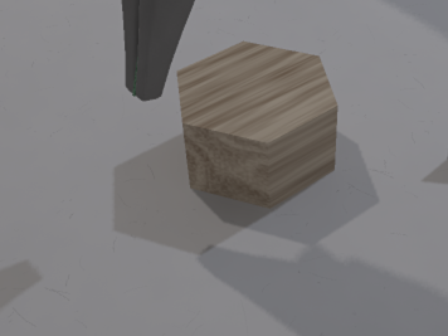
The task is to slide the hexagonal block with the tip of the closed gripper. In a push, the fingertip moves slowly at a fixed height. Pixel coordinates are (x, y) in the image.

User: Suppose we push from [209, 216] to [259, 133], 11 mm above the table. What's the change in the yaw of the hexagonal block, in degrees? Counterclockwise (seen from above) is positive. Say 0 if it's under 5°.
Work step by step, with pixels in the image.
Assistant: In the image, it goes mostly up.
The center of mass is at [255, 120]. Projected to the push's height, it's at [256, 136].
The push's line passes through the center of mass.
Pushing up, through the center of mass, slides it with almost no turn.
Answer: 0
